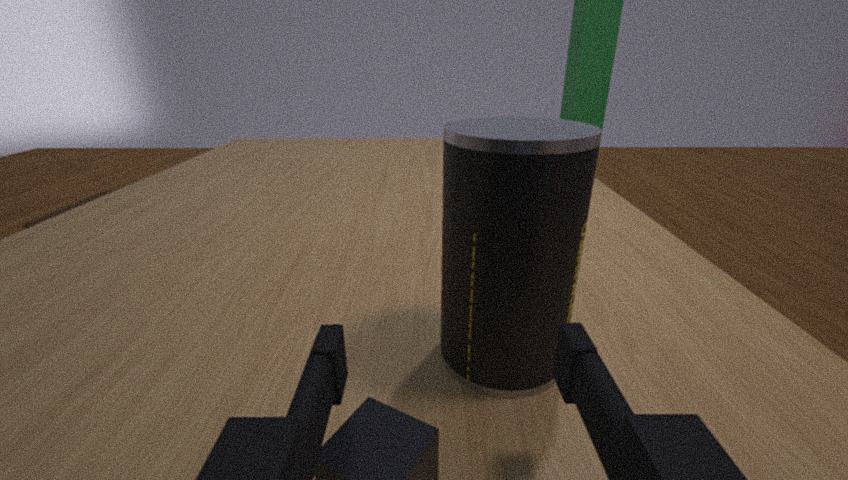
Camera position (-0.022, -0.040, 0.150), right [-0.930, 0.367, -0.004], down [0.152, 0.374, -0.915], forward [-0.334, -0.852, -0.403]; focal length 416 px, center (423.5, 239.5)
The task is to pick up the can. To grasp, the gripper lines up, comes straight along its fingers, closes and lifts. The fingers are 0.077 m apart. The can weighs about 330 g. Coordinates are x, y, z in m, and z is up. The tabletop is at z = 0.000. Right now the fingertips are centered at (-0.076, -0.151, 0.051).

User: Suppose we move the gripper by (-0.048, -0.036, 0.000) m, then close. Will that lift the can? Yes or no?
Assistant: Yes

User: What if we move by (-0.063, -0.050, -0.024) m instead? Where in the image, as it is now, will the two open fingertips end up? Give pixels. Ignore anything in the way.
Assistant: (444, 304) and (586, 303)

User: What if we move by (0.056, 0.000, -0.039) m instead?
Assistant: (198, 475) and (412, 474)

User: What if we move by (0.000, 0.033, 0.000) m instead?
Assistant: (368, 416) and (625, 414)
